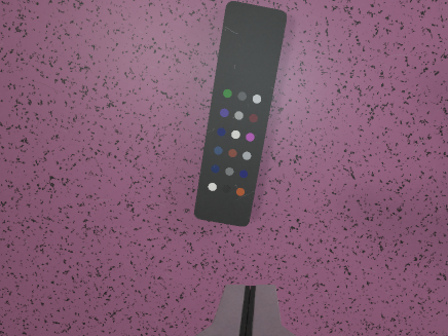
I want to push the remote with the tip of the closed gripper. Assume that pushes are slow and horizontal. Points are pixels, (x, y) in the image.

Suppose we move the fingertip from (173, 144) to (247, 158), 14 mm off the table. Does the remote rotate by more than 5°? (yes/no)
yes

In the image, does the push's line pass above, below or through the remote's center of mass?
Below it

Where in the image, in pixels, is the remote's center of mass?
(239, 118)

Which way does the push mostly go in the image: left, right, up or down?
right
